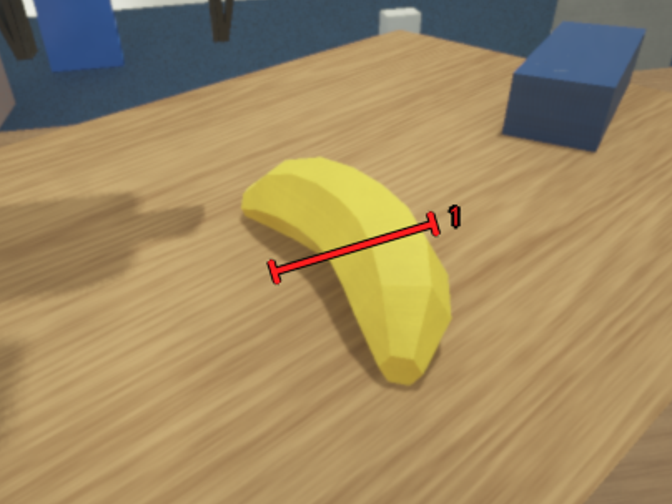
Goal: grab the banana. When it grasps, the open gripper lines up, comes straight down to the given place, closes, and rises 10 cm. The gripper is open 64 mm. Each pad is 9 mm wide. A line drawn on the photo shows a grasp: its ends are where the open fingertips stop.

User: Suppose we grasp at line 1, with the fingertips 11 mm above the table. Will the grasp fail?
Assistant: No.
